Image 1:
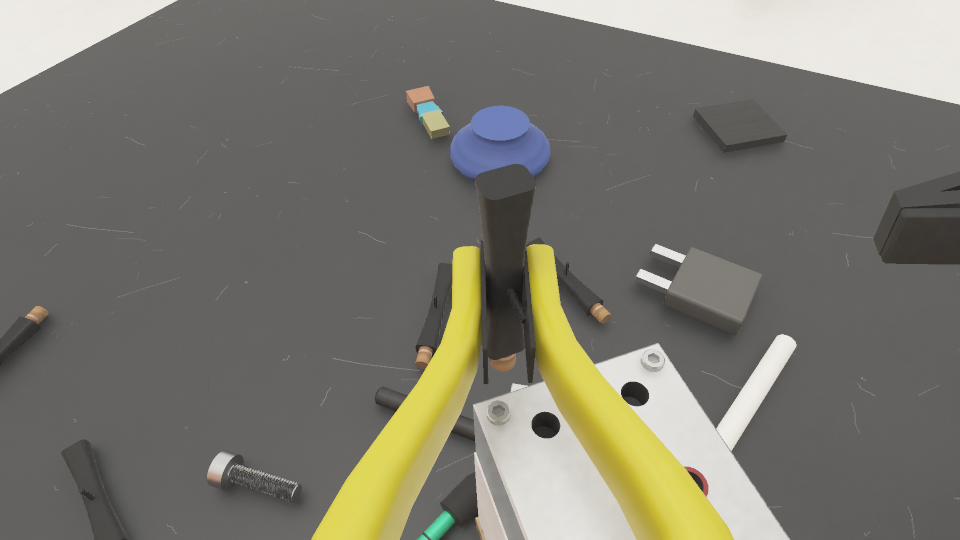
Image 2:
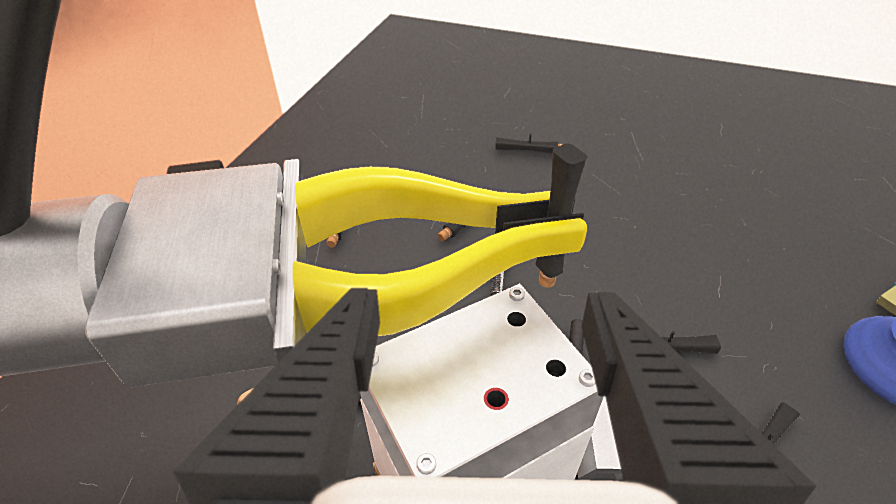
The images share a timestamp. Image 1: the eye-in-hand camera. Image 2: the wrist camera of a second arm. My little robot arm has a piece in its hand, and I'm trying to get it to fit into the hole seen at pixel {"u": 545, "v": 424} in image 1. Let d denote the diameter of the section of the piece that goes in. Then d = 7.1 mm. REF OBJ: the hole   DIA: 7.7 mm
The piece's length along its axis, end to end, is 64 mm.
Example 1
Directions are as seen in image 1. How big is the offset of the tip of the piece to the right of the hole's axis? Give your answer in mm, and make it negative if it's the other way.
-13

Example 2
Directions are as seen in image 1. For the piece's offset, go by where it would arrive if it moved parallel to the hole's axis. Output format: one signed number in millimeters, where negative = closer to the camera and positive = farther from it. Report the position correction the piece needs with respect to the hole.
-14

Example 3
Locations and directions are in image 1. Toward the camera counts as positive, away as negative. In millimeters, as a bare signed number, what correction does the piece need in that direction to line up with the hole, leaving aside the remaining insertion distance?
14
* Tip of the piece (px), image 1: [502, 360]
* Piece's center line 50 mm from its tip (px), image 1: [504, 232]
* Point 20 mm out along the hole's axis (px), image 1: [551, 387]
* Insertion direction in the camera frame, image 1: [0.02, 0.65, 0.76]
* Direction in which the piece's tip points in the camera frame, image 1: [0.02, 0.65, 0.76]
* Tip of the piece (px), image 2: [546, 281]
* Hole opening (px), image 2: [516, 319]
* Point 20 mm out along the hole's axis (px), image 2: [520, 286]
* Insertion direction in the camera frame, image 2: [0.00, 0.70, 0.71]
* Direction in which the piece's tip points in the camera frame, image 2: [0.00, 0.70, 0.71]
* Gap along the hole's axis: 8 mm
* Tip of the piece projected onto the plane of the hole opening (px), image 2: [544, 294]
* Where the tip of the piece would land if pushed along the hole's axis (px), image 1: [502, 376]

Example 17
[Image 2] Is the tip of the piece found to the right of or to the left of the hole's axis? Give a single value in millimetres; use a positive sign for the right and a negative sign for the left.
10

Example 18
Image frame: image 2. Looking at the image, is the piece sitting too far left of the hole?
No
